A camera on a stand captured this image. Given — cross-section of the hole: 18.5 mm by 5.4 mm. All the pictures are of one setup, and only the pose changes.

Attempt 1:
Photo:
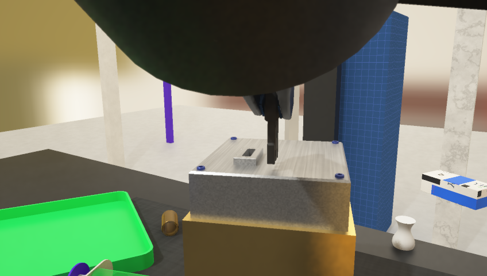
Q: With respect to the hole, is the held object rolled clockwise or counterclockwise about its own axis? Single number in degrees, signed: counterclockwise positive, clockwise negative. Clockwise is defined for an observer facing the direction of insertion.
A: 0

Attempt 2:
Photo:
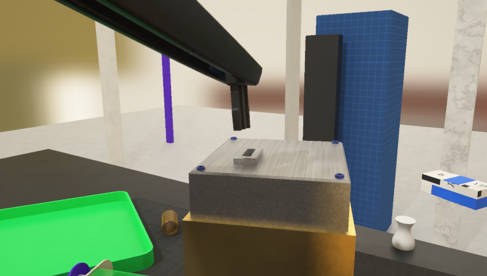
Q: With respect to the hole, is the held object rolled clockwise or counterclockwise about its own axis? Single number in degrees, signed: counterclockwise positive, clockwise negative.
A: -8

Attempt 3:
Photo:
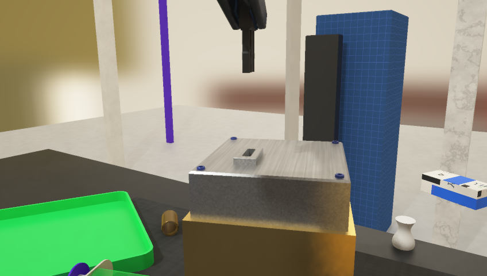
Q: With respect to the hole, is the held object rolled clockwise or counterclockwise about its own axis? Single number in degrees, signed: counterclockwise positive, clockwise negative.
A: 0

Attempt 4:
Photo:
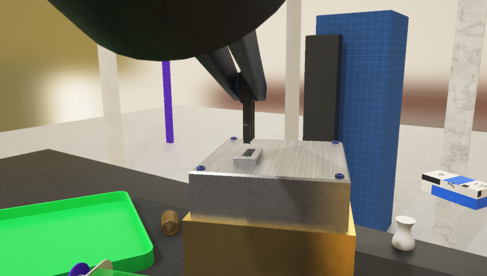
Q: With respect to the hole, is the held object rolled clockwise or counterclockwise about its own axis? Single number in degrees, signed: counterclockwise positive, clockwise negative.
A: 0
